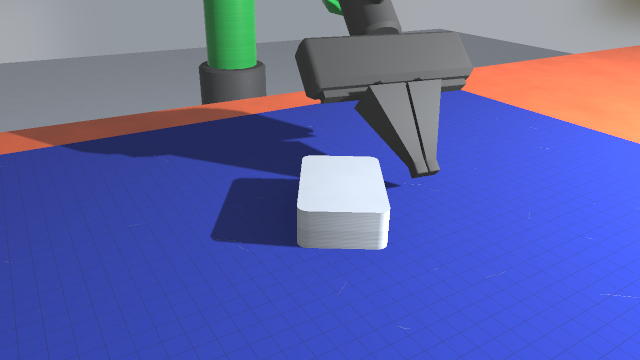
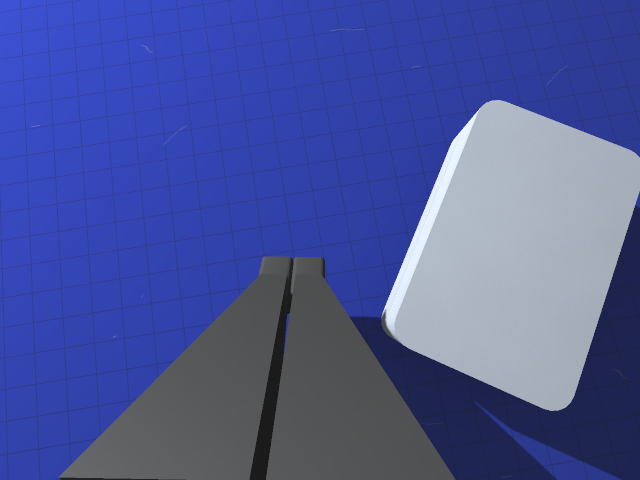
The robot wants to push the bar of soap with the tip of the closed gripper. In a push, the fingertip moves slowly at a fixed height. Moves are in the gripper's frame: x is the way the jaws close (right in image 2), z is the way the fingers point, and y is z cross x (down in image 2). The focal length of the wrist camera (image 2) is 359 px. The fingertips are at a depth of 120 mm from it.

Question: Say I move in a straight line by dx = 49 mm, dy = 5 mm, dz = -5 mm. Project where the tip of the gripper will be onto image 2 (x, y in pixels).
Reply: [442, 290]

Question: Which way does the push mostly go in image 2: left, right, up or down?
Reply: right

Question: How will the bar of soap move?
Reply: It slides, and turns counterclockwise by about 20° (seen from above).

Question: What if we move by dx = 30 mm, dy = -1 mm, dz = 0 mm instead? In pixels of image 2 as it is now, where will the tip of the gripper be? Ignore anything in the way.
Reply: [383, 266]

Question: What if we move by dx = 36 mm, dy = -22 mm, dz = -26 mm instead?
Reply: [434, 269]

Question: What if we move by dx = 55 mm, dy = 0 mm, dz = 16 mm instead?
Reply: [446, 240]
